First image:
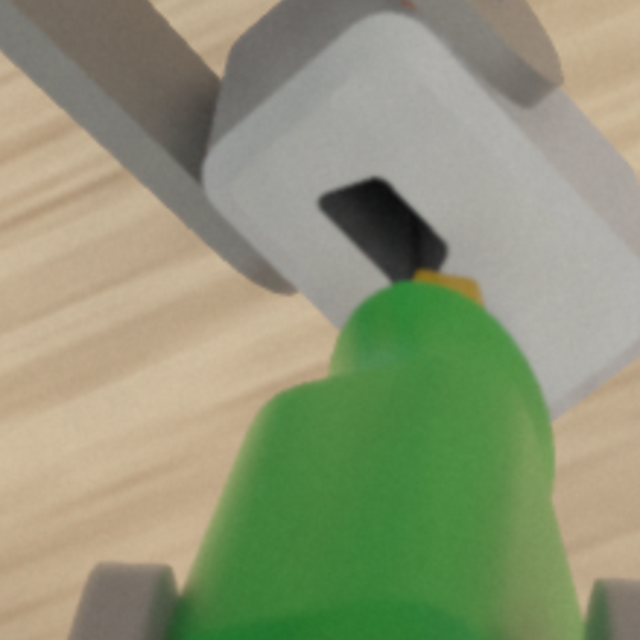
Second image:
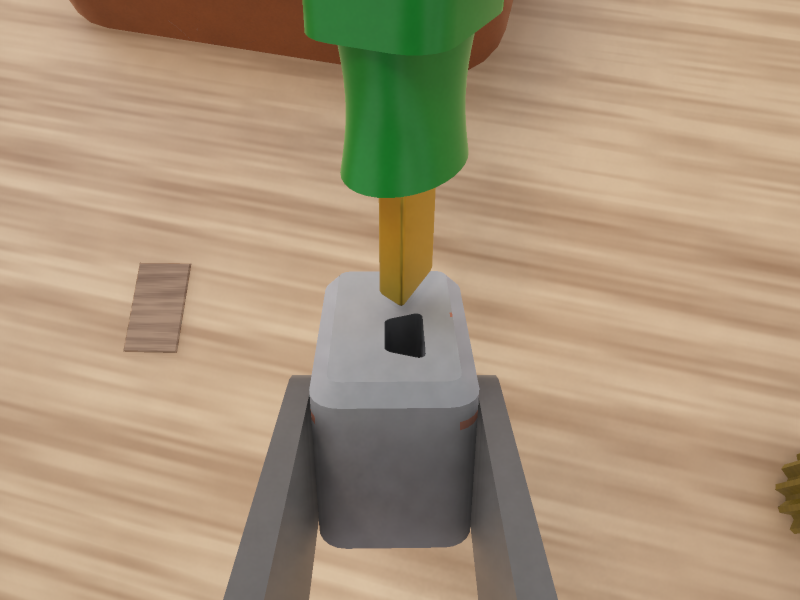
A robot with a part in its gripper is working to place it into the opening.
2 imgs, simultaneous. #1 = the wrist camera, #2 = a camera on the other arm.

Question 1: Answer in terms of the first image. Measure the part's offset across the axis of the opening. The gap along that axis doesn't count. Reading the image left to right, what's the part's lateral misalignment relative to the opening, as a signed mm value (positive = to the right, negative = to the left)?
+5.2 mm
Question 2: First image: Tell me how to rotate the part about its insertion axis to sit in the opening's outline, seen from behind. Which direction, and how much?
Counterclockwise, 26 degrees
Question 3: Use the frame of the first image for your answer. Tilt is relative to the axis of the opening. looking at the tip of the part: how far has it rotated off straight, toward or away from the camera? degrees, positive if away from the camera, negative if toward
+6°
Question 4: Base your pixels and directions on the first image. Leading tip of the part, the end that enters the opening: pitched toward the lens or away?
Away
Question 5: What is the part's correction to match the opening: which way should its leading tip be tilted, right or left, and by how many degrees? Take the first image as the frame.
Left, 6 degrees
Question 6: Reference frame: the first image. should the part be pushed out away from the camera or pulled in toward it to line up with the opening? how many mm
pulled in toward the camera, 6.5 mm
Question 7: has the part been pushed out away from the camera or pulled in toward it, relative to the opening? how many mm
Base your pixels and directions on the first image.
pushed out away from the camera, 6.5 mm
